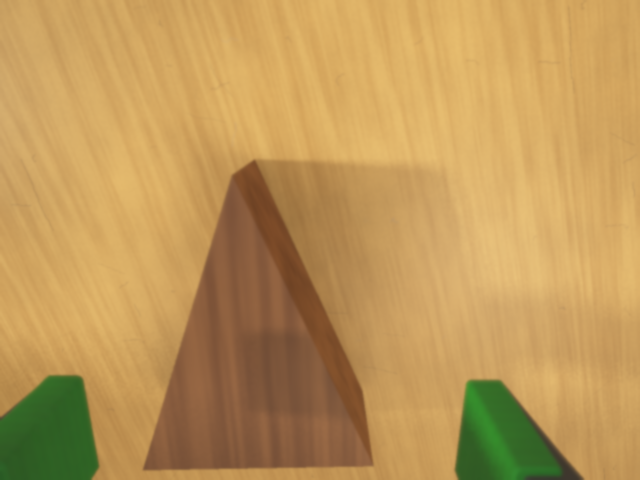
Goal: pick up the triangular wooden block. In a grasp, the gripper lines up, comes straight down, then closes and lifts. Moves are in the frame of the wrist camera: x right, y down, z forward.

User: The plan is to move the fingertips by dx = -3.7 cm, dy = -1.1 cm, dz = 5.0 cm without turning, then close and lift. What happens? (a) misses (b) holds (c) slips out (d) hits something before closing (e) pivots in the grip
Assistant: d
